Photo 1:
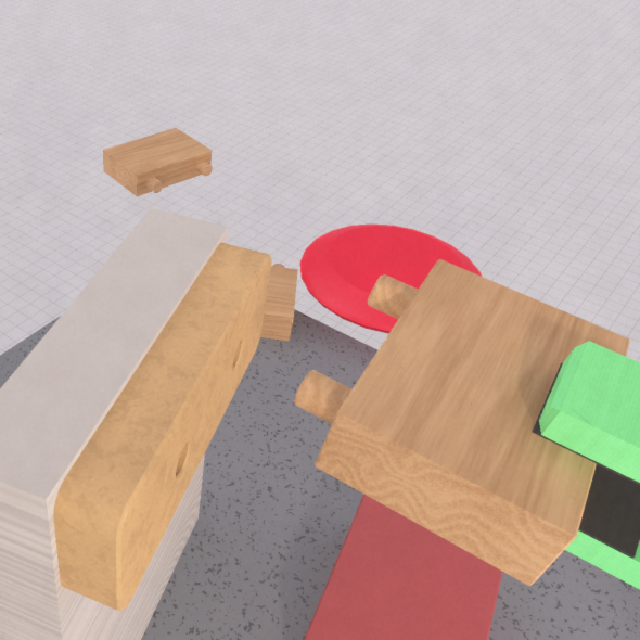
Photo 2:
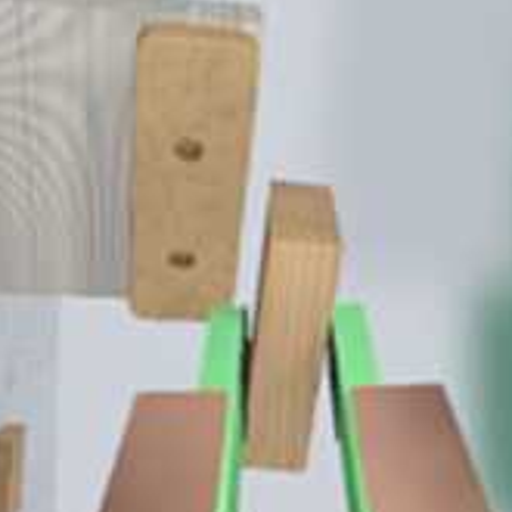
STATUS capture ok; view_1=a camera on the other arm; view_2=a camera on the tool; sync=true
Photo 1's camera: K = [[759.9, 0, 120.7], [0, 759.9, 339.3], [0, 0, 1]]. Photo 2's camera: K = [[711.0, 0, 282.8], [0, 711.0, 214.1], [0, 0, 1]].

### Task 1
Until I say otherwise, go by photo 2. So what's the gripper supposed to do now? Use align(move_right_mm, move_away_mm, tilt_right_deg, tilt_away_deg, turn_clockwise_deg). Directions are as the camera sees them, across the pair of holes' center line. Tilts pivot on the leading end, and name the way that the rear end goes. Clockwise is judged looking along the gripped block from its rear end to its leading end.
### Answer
align(-30.9, -7.6, 5, 10, -1)

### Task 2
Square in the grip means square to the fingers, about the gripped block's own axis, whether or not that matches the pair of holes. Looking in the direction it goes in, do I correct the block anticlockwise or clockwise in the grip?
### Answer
anticlockwise

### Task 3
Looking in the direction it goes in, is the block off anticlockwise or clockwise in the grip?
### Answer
clockwise
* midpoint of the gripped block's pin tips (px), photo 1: (341, 333)
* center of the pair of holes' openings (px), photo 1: (212, 403)
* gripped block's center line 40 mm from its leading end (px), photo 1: (517, 418)
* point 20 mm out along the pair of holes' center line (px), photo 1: (286, 427)
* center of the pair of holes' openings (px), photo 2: (185, 209)
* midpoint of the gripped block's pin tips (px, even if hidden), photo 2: (285, 268)
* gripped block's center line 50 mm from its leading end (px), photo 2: (288, 356)
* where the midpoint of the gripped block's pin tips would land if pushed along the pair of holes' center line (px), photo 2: (277, 222)
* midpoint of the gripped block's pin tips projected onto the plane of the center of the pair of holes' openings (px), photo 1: (226, 302)

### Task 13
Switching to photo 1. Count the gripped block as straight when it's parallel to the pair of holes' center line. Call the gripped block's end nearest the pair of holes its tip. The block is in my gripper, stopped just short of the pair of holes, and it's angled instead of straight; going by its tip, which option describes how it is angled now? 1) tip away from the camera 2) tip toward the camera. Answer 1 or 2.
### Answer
1
